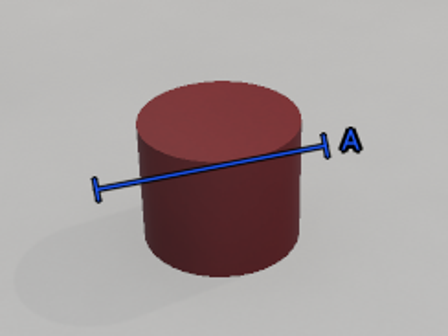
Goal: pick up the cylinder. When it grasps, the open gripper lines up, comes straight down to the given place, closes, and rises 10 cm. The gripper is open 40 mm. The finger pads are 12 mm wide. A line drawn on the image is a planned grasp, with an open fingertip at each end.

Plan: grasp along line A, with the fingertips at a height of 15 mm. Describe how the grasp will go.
It's held firmly, and lifts cleanly.
